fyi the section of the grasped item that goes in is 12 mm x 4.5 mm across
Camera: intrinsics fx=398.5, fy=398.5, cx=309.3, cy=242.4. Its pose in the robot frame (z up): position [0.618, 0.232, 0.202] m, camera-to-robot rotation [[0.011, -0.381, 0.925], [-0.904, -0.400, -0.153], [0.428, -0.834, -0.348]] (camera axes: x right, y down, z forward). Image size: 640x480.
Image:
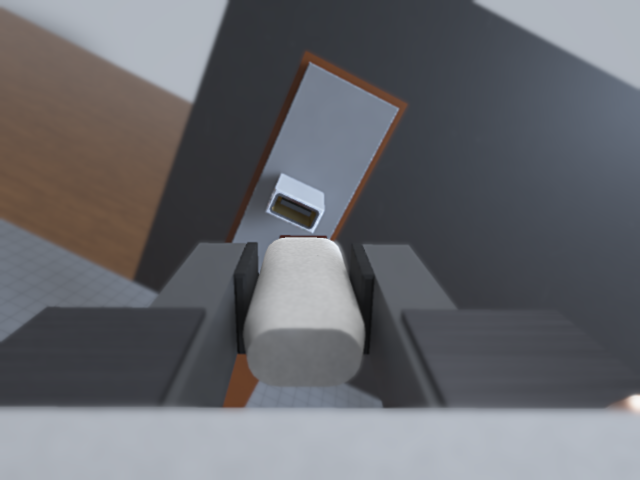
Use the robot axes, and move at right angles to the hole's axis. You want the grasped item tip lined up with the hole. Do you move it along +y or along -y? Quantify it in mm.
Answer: +y, 4.0 mm
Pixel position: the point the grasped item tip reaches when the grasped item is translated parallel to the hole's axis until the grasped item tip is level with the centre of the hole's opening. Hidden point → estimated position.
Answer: (305,219)
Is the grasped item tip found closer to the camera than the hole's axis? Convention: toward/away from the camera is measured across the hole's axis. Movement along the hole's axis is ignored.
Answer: no
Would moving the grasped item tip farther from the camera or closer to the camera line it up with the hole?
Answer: closer
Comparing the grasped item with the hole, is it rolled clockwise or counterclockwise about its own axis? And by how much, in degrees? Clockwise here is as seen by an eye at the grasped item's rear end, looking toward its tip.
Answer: counterclockwise, 25°
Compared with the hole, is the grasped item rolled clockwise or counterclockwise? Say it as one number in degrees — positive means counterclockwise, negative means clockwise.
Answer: 25
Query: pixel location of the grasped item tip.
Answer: (303,243)
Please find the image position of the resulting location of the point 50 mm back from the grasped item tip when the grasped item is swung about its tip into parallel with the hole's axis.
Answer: (290,380)
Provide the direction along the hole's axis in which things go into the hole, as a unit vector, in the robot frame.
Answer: [1.00, -0.01, 0.00]
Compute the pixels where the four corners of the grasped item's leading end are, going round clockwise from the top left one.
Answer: (279,234), (326,235), (326,252), (279,251)
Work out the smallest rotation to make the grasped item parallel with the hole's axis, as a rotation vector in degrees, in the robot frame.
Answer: [0, -6, 1]
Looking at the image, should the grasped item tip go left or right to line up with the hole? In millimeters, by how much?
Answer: left, 3.5 mm
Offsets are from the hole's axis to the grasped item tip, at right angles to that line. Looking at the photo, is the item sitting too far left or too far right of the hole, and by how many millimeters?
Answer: Too far right, 3.5 mm
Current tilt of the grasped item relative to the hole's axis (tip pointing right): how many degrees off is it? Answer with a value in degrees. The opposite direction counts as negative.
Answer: -1
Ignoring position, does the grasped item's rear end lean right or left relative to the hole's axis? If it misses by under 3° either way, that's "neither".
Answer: neither
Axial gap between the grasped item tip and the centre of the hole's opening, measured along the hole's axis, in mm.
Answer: 19.1 mm
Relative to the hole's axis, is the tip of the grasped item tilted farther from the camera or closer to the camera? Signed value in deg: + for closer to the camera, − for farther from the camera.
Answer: -6
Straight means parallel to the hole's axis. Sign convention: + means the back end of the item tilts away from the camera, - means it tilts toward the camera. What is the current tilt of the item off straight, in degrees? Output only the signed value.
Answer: -6
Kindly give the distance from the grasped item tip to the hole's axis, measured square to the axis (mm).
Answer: 4.1 mm
